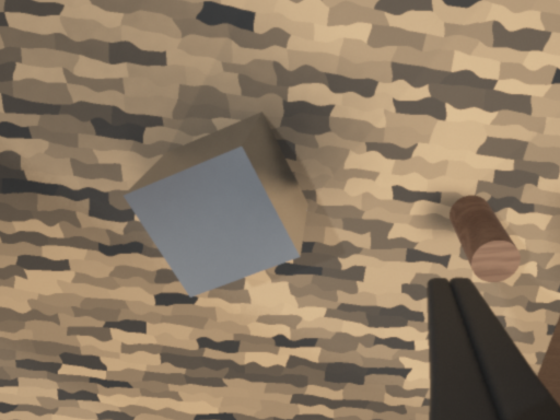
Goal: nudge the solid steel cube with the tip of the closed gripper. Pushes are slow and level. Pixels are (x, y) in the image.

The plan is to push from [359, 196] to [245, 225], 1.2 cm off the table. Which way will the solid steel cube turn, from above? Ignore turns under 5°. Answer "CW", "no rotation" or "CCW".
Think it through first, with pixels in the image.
In the image, it goes mostly left.
The center of mass is at [227, 200]. Projected to the push's height, it's at [234, 187].
The push's line passes below the center of mass.
Pushing left, below the center of mass, turns it clockwise.
Answer: CW
